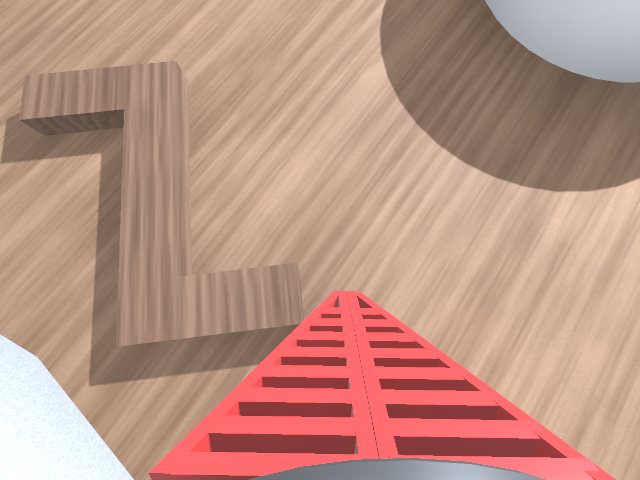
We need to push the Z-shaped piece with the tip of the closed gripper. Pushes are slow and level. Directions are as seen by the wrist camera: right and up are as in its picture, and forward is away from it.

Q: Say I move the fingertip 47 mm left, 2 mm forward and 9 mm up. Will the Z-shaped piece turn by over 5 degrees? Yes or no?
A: Yes

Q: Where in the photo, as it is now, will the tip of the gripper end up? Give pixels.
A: [224, 279]

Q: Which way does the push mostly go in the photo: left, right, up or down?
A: left
